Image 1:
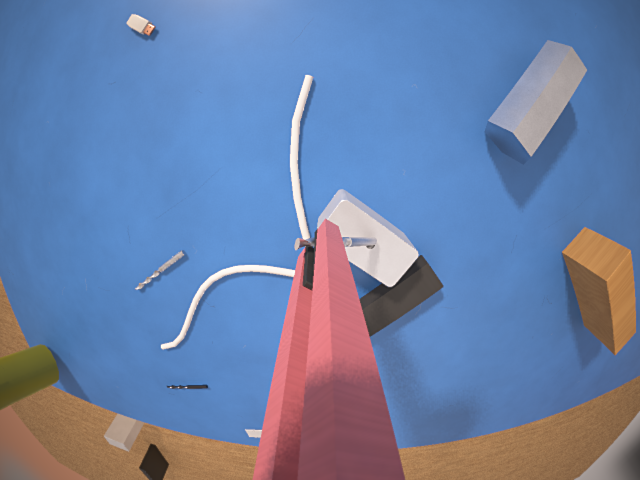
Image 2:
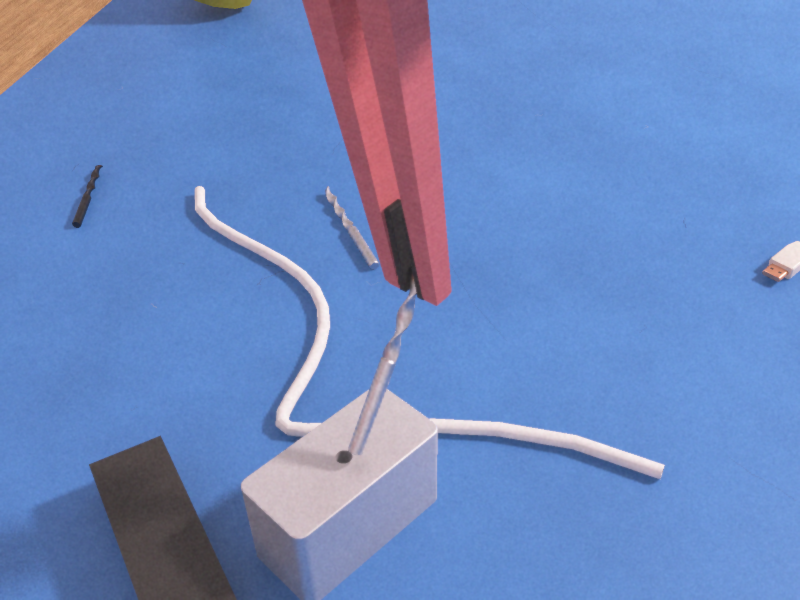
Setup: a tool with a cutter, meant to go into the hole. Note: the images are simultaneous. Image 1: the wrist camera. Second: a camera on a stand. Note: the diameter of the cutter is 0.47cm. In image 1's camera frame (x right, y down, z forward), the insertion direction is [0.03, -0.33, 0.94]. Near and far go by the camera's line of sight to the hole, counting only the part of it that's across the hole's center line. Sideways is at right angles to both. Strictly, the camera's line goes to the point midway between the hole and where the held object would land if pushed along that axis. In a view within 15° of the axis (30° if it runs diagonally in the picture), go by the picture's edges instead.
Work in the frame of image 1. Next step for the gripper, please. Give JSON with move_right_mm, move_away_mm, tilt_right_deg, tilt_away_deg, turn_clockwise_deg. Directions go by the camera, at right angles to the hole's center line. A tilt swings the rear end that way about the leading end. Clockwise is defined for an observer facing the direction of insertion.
{"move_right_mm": -2.3, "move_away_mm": 3.0, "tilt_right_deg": 23, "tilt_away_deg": 30, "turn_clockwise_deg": 0}
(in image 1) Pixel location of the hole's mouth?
x=370, y=244
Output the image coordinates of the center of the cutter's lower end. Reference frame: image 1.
x=373, y=241
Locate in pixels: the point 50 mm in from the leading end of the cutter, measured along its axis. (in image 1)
x=321, y=243
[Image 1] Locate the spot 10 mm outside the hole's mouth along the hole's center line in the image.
x=373, y=251
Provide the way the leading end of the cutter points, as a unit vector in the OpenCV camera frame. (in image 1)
[0.57, -0.01, 0.82]
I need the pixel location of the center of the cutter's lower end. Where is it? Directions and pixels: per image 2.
x=354, y=452
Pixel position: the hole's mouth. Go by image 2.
x=343, y=456
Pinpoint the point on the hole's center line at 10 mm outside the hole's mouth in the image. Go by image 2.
x=341, y=434
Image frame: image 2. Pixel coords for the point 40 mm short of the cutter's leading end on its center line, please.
x=401, y=324
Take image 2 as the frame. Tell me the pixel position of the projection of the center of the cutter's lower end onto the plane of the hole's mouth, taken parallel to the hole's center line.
x=355, y=460
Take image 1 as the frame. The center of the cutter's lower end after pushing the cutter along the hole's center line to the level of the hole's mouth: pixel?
x=372, y=238
